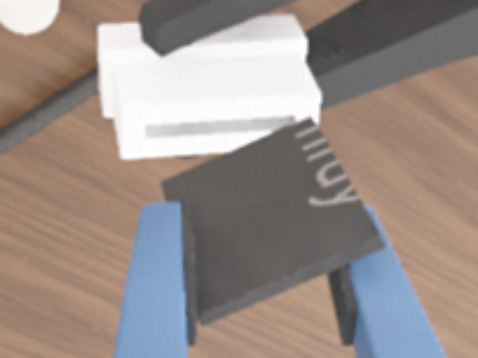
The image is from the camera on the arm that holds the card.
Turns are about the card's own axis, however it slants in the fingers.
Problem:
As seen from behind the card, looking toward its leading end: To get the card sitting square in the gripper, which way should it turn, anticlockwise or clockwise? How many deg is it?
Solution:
clockwise, 24°

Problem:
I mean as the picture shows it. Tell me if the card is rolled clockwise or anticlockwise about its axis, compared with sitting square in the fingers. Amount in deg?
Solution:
anticlockwise, 24°
